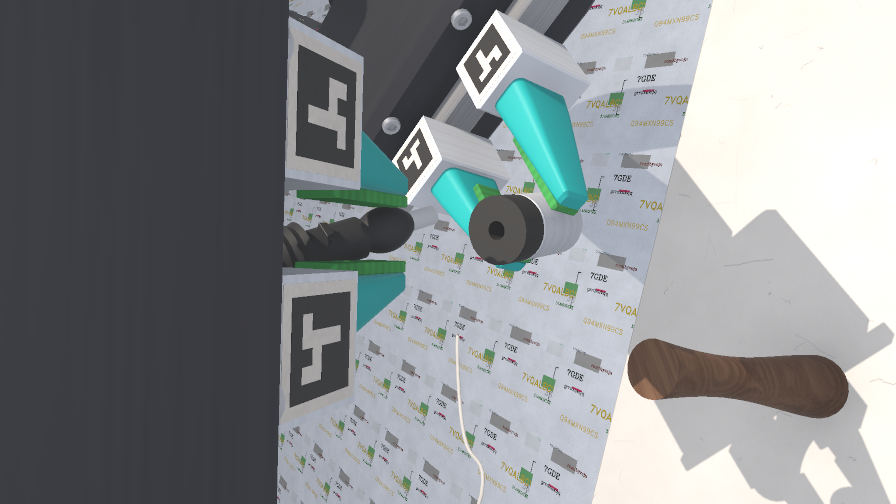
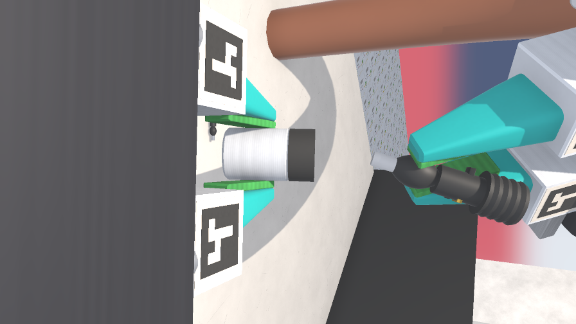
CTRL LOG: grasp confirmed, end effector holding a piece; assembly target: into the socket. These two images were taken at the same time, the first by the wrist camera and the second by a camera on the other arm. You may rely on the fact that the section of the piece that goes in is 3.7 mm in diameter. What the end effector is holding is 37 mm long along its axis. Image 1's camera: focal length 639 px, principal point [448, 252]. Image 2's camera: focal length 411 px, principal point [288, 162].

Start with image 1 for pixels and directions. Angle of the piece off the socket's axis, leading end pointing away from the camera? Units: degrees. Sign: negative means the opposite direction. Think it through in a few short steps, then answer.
Leading end at [432, 214]
30 mm back along its center line: [288, 259]
If it were straight, that would be at [305, 226]
The difference has a component of 27.6 px farther from the camera
At about 3.91 px/mm, that's 27.6 / 3.91 = 7.1 mm
Its tail end leans asin(7.1 / 30) = 14° that way, so its leading end points closer to the camera
Answer: -14
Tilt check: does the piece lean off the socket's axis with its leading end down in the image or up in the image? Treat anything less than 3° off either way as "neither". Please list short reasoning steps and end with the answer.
Leading end at [432, 214]
30 mm back along its center line: [288, 259]
If it were straight, that would be at [305, 226]
The difference has a component of 30.6 px down in the image
At about 6.33 px/mm, that's 30.6 / 6.33 = 4.8 mm
Its tail end leans asin(4.8 / 30) = 9° that way, so its leading end points up in the image
Answer: Up
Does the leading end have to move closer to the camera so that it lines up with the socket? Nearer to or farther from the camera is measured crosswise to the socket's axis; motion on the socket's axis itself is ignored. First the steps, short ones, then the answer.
Image 1: leading end at [432, 214], socket at [496, 230]
Image 2: leading end at [372, 158], socket at [314, 155]
Let g be the gap along the axis, d the offset away from image 1's camera, and s the offset downward in image 1
s ≈ -4.5 mm
In image 1 it looks 11.6 mm out along the axis: 0.58 g + 0.82 d + 0.02 s = 11.6
In image 2 it looks 14.6 mm out along the axis: 1.0 g = 14.6
Solving: g = 14.6 mm, d = 3.9 mm
Answer: Yes
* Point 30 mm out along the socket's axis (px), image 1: [393, 244]
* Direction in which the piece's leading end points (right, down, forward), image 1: [0.77, -0.28, 0.58]
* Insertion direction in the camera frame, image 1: [0.63, -0.11, 0.77]
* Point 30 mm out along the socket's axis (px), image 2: [427, 158]
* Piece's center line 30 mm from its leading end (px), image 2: [489, 195]
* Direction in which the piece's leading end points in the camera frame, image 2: [-0.95, -0.31, 0.08]
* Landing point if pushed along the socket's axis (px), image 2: [314, 156]
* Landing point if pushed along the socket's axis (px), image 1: [478, 210]
